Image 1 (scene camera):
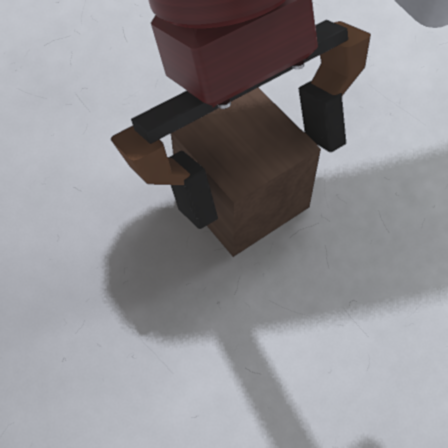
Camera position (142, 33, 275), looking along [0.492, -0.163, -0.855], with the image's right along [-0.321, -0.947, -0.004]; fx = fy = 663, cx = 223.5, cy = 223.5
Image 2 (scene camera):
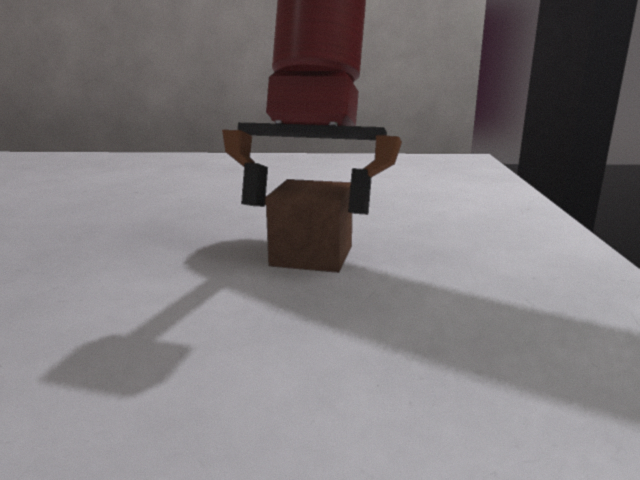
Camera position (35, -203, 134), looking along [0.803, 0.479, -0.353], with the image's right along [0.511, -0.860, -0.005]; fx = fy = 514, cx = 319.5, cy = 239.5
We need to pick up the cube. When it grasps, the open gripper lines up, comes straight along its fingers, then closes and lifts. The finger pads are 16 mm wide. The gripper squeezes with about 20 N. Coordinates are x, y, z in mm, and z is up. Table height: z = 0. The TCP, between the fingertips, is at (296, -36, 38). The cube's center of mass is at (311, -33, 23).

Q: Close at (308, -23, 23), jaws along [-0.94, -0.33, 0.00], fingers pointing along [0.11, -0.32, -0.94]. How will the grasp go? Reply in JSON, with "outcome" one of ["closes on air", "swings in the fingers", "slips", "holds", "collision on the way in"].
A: {"outcome": "holds"}
